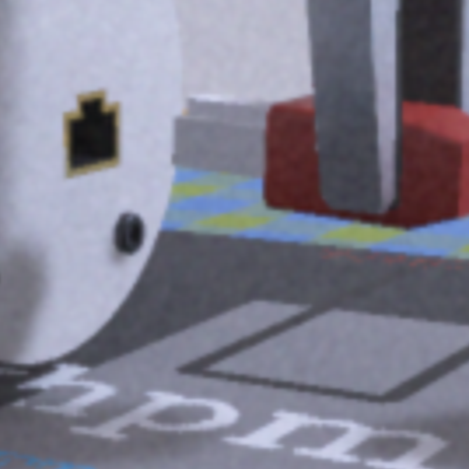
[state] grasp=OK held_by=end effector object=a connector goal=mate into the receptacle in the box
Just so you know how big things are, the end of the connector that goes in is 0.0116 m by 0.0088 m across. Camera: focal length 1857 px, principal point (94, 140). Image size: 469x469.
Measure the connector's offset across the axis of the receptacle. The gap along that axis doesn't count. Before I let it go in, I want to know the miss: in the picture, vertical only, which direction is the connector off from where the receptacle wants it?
Up
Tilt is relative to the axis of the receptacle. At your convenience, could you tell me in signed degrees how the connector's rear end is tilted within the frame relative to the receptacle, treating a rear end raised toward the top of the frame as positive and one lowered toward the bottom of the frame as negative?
-3°
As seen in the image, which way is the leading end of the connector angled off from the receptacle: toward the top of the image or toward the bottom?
top
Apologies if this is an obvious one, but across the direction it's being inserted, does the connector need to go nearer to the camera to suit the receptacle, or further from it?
further
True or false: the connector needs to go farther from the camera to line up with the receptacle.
True
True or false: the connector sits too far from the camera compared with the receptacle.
False
